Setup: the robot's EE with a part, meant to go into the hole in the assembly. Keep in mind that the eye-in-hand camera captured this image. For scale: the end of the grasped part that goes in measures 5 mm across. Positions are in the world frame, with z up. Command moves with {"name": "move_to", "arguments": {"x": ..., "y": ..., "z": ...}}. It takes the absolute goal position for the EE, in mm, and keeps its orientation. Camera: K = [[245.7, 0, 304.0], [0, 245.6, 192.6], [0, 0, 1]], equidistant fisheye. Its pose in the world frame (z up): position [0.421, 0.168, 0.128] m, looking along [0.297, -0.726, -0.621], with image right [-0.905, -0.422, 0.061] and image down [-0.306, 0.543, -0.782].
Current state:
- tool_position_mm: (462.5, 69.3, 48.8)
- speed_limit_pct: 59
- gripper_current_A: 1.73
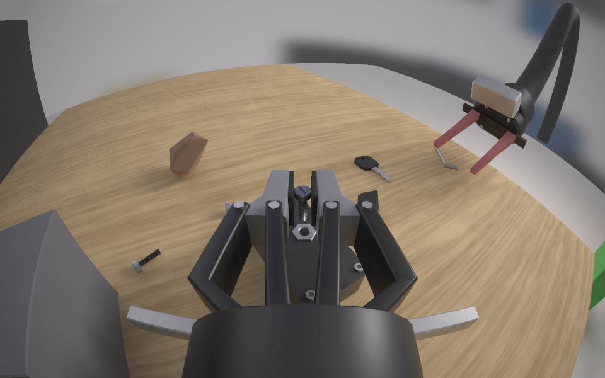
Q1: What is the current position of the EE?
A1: (462.5, 69.3, 48.8)
